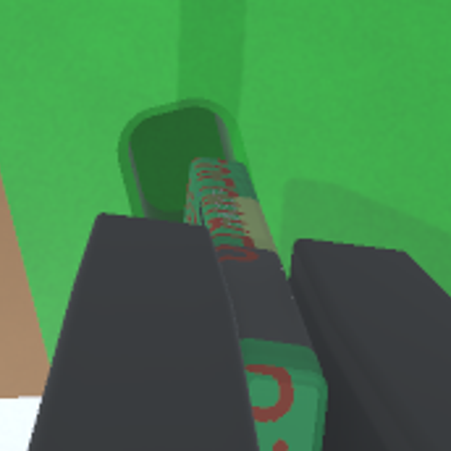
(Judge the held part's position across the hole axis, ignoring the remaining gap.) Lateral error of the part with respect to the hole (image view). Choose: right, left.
Right
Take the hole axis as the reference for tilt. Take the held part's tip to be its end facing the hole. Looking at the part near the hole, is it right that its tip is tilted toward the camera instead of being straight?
No
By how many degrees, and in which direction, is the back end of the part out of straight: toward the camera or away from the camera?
3°, toward the camera
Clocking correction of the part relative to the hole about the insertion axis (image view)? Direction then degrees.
CCW 21 deg
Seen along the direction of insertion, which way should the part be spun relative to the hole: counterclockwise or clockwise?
It should be spun counterclockwise.
